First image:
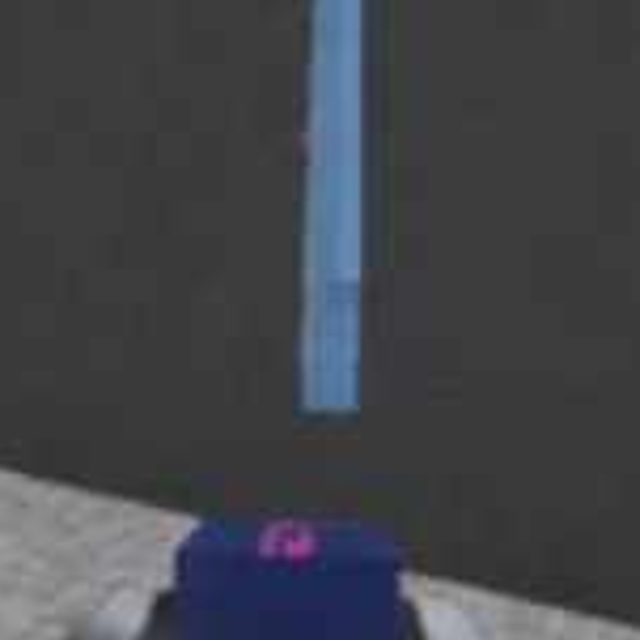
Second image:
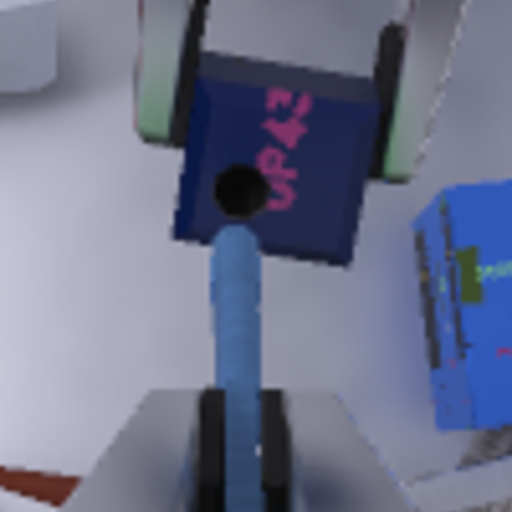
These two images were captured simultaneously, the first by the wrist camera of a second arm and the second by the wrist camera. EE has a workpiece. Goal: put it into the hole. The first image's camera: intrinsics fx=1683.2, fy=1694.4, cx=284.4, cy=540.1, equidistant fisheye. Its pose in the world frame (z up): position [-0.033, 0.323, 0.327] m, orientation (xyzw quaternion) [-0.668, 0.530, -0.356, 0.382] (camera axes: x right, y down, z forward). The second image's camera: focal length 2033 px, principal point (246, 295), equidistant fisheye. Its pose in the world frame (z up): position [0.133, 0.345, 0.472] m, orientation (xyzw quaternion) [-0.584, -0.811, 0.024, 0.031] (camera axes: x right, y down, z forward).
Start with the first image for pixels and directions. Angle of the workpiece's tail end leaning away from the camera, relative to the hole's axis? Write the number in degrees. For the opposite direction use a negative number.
-1
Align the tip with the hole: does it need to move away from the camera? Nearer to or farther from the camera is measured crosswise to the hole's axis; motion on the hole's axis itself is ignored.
no
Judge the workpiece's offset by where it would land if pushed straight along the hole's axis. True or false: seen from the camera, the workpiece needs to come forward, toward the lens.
True
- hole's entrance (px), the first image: (324, 524)
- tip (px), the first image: (329, 410)
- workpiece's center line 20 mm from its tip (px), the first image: (333, 198)
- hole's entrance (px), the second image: (241, 192)
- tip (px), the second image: (234, 248)
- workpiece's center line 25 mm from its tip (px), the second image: (237, 328)
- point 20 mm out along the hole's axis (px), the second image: (239, 248)
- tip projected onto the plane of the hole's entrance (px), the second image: (235, 218)
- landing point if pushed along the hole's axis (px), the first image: (324, 522)
